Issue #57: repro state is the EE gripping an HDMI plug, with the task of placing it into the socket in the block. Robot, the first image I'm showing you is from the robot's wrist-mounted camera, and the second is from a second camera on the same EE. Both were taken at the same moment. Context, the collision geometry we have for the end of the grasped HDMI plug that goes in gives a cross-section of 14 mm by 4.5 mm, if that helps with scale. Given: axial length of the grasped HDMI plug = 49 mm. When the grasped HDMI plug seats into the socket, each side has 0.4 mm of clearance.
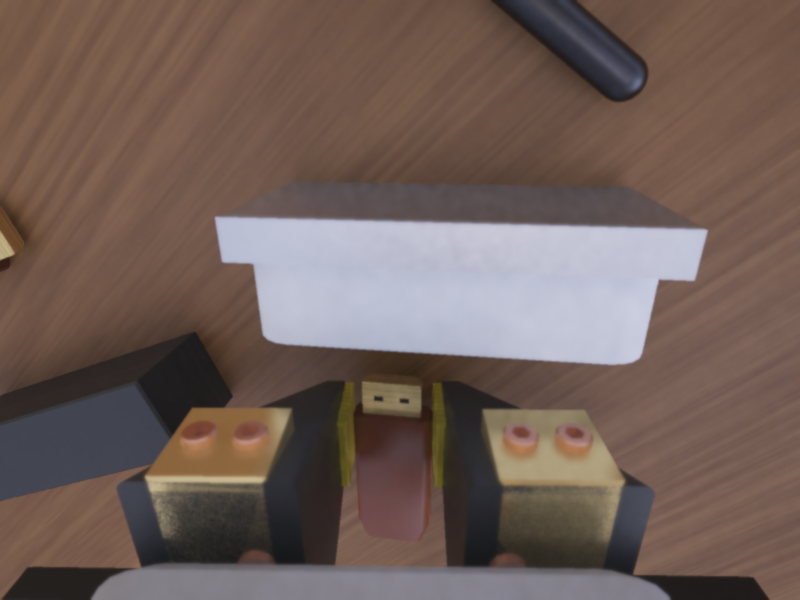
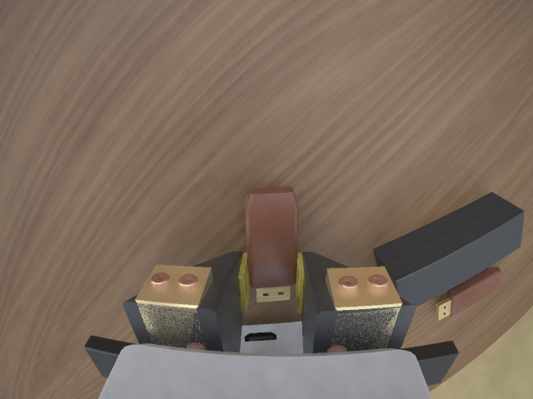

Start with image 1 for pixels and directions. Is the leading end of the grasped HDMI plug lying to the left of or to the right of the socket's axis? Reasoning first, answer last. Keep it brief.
Tip at (392, 379), socket at (418, 305)
Gap along the axis ≈ 20.9 mm
Pushed straight in, it lands at (391, 297)
Its miss has a component of 27.0 px to the left
Scale that way ≈ 4.64 px/mm
Offset = 27.0 / 4.64 = 5.8 mm
Answer: Left

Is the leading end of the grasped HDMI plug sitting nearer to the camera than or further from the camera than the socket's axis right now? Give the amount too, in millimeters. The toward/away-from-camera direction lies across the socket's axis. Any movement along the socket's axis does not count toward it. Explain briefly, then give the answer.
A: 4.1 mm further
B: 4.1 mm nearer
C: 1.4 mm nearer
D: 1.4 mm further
Image 1: tip at (392, 379), socket at (418, 305)
Image 2: tip at (272, 298), socket at (260, 336)
Let g be the gap along the axis, d the offset away from image 1's camera, and s the offset to the right in image 1
s ≈ -5.8 mm
In image 1 it looks 17.6 mm out along the axis: 0.92 g - 0.4 d - 0.01 s = 17.6
In image 2 it looks 16.4 mm out along the axis: 0.66 g + 0.75 d + 0.08 s = 16.4
Solving: g = 20.9 mm, d = 4.1 mm
Answer: A
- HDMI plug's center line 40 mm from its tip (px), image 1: (394, 505)
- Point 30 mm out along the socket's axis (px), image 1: (417, 421)
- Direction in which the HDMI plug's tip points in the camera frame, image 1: [-0.01, -0.92, -0.40]
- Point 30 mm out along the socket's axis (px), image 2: (257, 287)
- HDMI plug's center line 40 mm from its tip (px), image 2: (271, 213)
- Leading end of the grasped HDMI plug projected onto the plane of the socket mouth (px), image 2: (273, 330)

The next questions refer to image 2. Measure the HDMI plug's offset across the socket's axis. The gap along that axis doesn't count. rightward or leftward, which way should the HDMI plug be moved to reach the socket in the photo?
leftward
